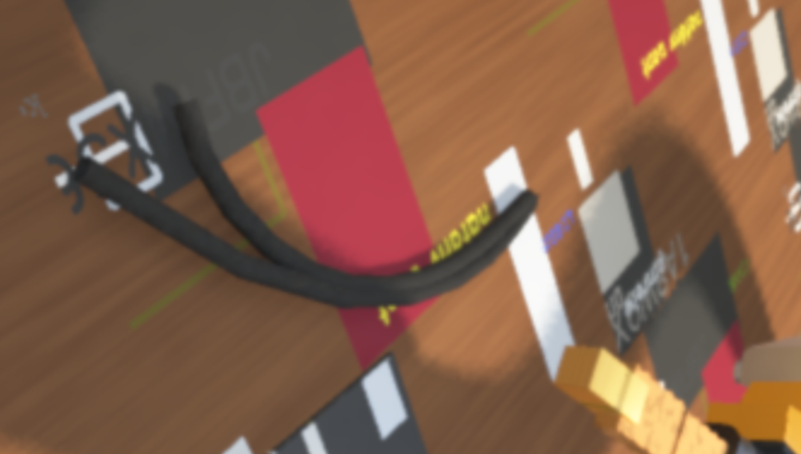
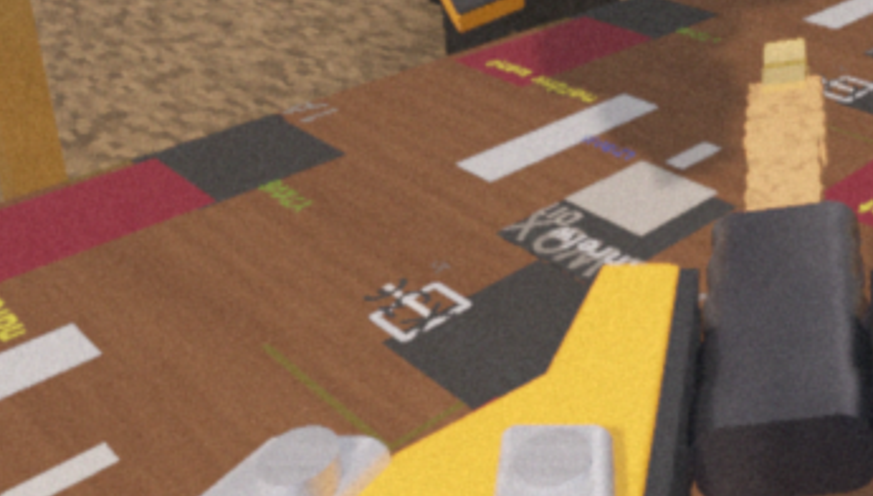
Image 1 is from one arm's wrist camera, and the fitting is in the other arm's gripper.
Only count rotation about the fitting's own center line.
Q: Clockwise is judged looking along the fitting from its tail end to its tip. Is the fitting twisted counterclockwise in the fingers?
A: Yes
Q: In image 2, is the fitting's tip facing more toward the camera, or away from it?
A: Away
